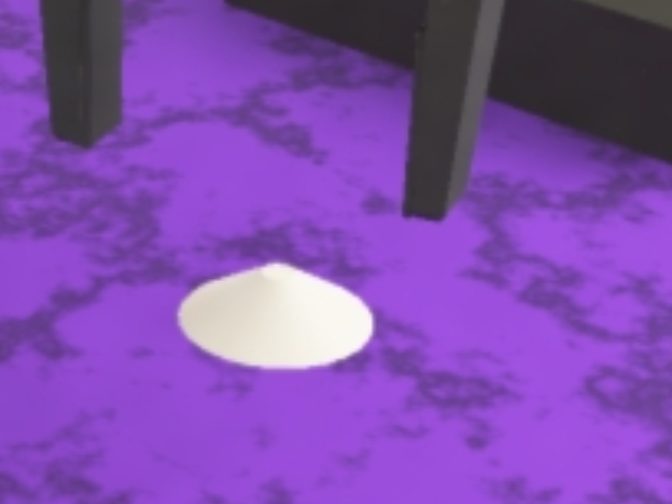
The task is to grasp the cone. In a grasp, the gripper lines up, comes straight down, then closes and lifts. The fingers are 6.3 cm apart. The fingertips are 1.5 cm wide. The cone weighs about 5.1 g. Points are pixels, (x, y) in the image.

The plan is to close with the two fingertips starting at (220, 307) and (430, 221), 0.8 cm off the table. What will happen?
It slips out of the fingers as they lift.
